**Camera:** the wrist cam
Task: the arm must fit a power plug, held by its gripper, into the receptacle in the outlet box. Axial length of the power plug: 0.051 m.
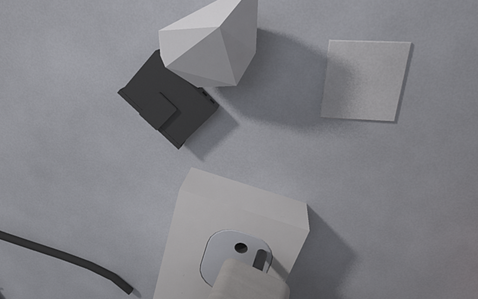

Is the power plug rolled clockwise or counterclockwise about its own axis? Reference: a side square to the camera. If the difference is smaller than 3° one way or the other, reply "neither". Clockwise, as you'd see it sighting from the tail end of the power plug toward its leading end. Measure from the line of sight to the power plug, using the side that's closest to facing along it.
Clockwise
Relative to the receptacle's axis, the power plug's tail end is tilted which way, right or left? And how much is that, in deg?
Left, 9°
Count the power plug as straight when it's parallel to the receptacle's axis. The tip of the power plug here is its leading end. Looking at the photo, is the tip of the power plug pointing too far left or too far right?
It's pointing too far right.
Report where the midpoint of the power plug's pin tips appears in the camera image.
(255, 268)
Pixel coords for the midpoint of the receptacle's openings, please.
(235, 264)
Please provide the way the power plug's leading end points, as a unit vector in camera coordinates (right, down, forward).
[0.30, -0.36, 0.88]
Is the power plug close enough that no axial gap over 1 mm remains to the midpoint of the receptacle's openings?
Yes
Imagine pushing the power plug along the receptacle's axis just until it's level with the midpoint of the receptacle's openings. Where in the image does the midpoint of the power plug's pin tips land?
(255, 266)
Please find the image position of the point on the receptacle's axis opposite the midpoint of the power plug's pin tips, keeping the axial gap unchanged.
(234, 265)
